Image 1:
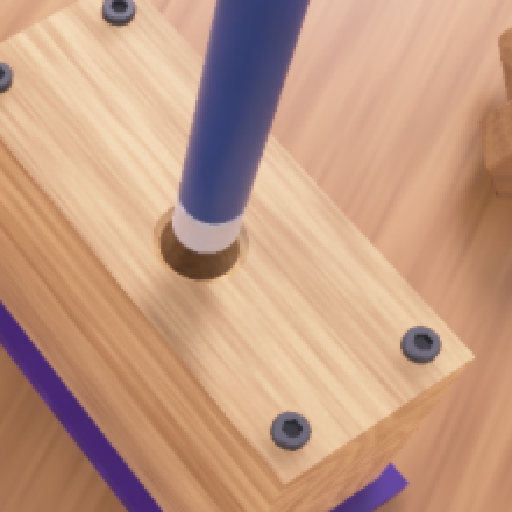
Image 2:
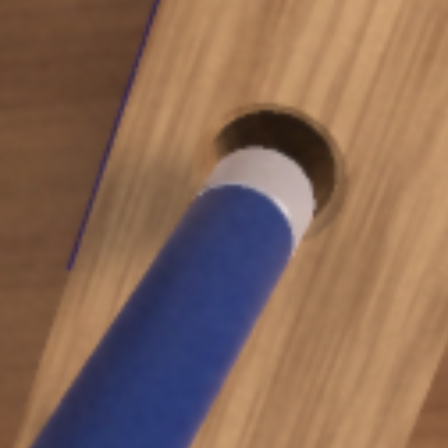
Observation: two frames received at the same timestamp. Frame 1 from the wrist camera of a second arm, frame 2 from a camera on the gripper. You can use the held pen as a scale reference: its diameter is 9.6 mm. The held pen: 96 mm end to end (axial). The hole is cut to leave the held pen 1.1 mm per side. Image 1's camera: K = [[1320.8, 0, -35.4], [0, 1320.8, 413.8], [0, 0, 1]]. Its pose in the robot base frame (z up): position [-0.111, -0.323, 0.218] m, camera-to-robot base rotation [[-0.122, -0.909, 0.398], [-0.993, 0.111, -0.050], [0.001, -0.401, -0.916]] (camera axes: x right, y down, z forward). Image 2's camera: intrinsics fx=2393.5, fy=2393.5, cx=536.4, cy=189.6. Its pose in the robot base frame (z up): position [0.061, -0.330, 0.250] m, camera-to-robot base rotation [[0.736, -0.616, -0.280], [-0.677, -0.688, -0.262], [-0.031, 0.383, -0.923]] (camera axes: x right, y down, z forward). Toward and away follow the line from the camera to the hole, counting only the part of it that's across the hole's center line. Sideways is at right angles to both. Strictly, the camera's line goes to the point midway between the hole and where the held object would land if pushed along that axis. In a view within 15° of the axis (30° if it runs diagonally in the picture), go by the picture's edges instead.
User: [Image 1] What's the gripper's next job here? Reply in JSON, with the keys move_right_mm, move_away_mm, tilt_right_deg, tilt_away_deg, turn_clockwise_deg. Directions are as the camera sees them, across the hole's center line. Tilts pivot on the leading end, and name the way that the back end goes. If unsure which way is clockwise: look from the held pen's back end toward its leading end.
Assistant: {"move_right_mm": 0.0, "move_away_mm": 0.0, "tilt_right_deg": 2, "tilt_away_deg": 5, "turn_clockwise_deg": 0}
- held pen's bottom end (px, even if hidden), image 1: x=205, y=225
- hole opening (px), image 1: x=200, y=241
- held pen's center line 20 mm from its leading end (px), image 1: x=223, y=152
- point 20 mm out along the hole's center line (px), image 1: x=225, y=162
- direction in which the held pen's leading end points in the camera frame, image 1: [0.05, 0.33, 0.94]
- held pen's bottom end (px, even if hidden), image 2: x=262, y=194
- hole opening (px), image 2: x=269, y=176
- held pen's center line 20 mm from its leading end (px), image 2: x=206, y=288
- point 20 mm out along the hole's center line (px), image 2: x=236, y=268
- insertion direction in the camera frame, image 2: [0.03, -0.38, 0.92]
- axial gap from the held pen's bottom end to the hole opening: 4 mm
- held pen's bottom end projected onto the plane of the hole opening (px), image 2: x=269, y=176
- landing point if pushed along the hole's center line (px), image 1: x=200, y=241
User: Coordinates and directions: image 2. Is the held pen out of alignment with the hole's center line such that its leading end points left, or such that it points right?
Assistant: right
